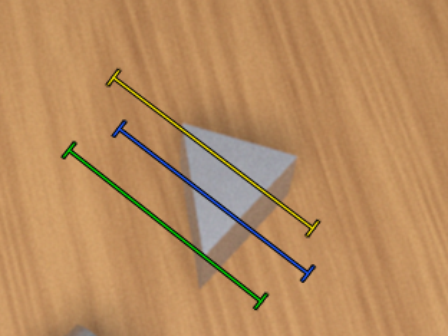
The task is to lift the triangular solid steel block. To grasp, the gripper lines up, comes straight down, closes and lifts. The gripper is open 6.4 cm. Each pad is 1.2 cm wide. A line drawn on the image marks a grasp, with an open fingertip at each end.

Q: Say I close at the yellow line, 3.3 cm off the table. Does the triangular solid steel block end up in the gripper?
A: No.
